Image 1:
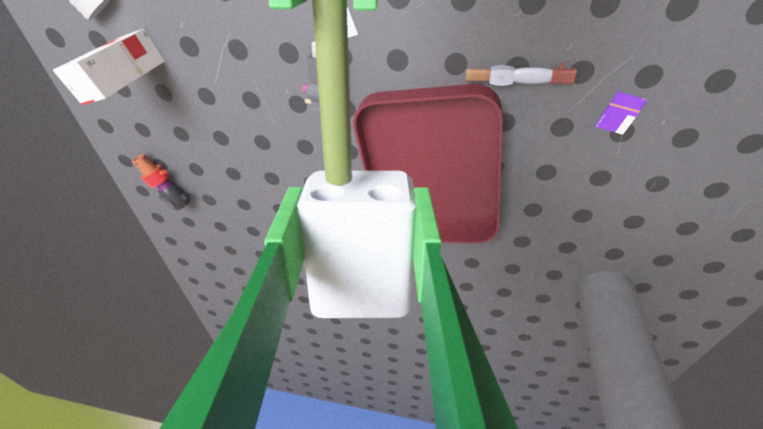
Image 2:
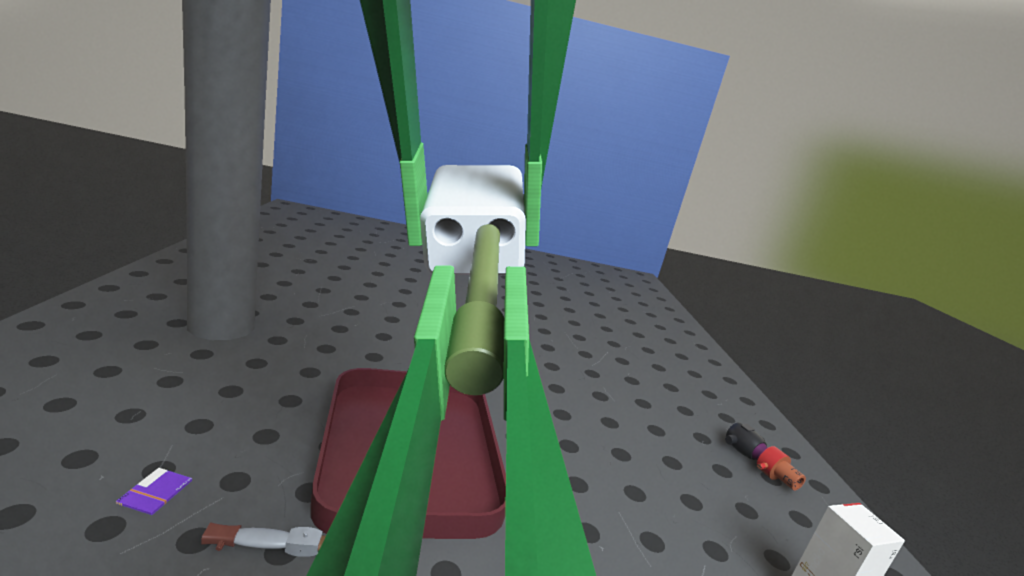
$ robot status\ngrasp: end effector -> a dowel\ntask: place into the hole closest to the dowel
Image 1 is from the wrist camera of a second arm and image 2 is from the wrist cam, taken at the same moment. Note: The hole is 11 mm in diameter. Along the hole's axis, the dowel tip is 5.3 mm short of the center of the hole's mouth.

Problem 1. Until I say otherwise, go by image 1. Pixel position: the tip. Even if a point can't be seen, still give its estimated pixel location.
[339, 181]

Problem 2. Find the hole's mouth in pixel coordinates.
[327, 192]

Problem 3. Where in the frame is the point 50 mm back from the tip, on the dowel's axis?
[330, 17]

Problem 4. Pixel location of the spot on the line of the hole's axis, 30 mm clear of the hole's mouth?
[320, 107]

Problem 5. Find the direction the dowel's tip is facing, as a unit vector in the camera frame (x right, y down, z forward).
[-0.02, 0.83, 0.55]

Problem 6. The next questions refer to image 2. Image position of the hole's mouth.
[500, 232]

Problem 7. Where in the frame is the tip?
[488, 234]

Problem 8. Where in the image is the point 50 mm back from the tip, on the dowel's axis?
[481, 302]

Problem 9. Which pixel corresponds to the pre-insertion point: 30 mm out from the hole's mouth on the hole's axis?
[499, 270]

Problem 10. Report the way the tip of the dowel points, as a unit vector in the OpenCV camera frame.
[0.00, -0.49, 0.87]

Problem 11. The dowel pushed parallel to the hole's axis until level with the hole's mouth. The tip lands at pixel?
[488, 228]

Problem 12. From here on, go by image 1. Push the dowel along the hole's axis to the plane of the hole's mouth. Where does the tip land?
[339, 194]

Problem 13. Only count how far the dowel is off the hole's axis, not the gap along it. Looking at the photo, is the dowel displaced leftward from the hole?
No

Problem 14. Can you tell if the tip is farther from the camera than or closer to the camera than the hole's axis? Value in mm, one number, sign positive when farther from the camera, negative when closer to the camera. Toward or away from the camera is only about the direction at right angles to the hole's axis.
-2.2

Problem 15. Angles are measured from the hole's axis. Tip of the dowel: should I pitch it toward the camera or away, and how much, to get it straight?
Toward, 2°

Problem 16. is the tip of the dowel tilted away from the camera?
yes
